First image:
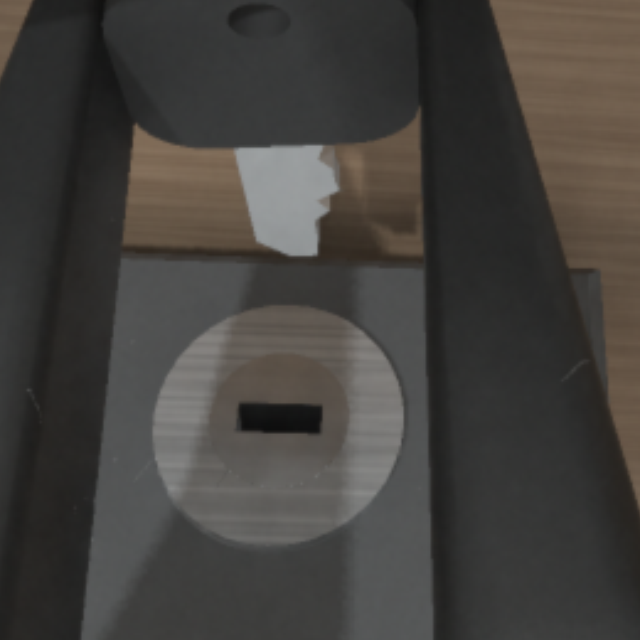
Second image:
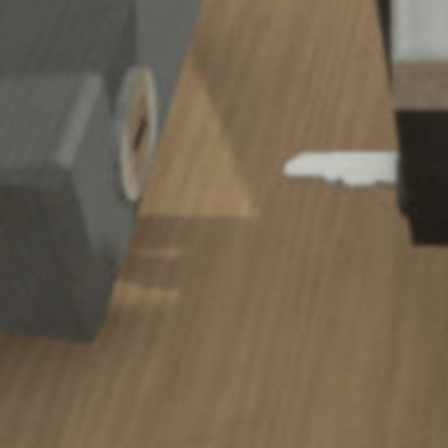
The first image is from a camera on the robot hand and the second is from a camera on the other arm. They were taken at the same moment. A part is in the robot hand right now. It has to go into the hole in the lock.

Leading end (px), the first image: [305, 243]
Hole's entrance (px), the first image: [279, 418]
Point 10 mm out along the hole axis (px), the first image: [276, 371]
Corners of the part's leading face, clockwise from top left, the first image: [292, 232], [318, 231], [317, 255], [291, 256]
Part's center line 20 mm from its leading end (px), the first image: [282, 121]
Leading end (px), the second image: [285, 173]
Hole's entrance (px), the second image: [139, 134]
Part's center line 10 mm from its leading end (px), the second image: [343, 173]
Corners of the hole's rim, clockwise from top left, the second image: [144, 112], [146, 124], [135, 156], [133, 145]
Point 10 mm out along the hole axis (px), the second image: [195, 139]
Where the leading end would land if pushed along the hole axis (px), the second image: [139, 158]
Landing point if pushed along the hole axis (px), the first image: [308, 383]
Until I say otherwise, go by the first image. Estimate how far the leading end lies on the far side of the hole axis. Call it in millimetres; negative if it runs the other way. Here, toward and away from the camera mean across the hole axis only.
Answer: 3.2
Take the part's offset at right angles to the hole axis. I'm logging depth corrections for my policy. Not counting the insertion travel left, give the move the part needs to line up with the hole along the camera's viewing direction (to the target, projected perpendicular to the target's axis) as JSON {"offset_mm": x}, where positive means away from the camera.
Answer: {"offset_mm": -3.2}
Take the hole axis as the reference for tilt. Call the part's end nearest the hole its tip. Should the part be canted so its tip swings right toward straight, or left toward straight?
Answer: Left
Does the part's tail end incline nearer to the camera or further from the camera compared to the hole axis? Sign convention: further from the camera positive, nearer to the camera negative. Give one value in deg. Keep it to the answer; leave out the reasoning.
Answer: -4
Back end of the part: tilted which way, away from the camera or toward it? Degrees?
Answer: Toward the camera, 4°
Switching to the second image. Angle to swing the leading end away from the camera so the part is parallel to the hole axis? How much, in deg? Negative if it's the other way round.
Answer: -1
